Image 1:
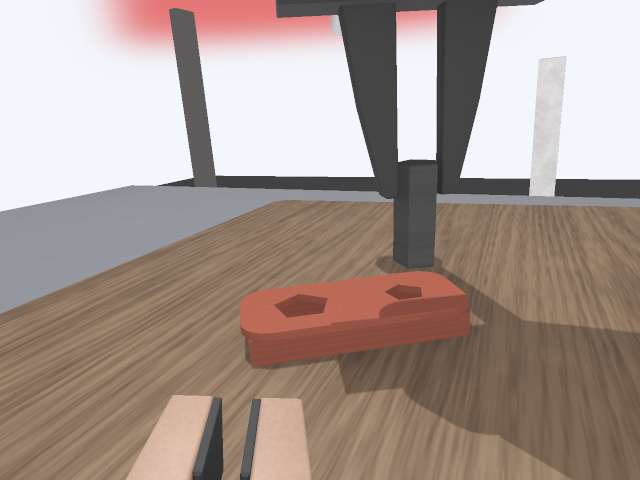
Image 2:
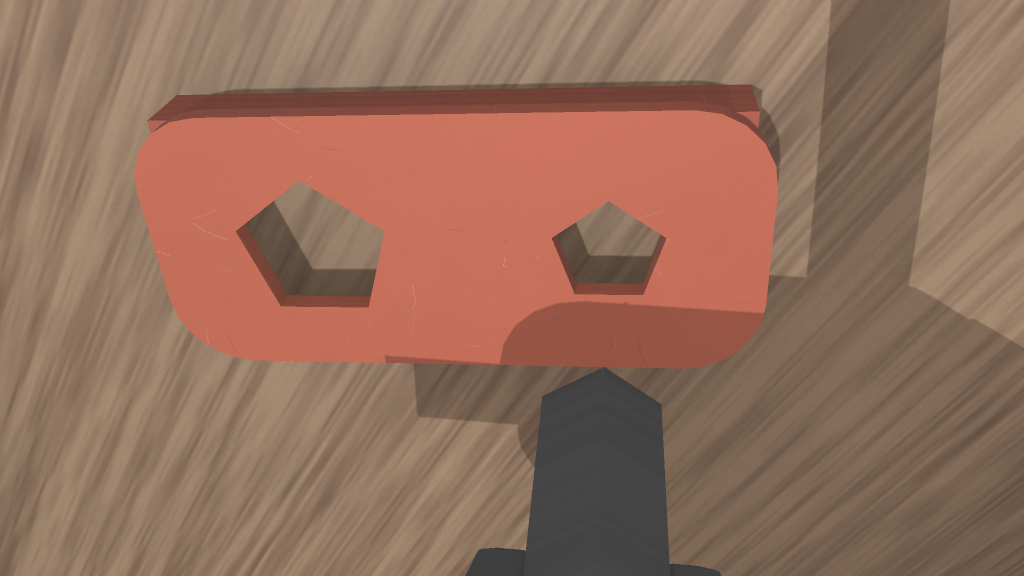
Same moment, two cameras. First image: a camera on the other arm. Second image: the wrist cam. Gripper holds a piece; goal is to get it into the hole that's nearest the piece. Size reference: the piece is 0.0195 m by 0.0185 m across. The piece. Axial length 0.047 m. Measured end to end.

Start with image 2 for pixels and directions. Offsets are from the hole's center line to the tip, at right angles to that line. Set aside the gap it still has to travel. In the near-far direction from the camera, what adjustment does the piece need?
Move it nearer the camera.

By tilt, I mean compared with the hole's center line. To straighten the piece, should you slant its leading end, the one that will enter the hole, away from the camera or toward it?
away

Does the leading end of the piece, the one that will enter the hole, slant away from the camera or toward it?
toward

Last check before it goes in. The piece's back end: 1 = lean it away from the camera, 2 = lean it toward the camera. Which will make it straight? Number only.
2

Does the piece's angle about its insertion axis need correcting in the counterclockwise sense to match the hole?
Yes.

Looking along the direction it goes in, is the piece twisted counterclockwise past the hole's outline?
No.

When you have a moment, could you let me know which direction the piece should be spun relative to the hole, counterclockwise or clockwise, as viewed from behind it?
Counterclockwise
